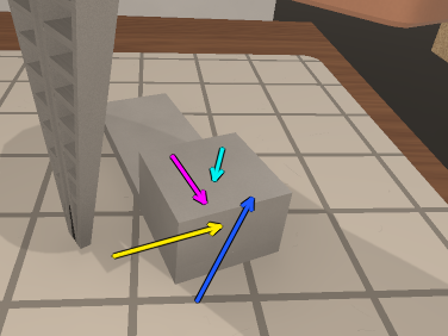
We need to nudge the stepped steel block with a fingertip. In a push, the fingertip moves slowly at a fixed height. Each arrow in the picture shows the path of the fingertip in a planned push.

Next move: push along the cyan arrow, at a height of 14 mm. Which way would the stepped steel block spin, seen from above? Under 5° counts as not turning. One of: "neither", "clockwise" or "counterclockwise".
clockwise
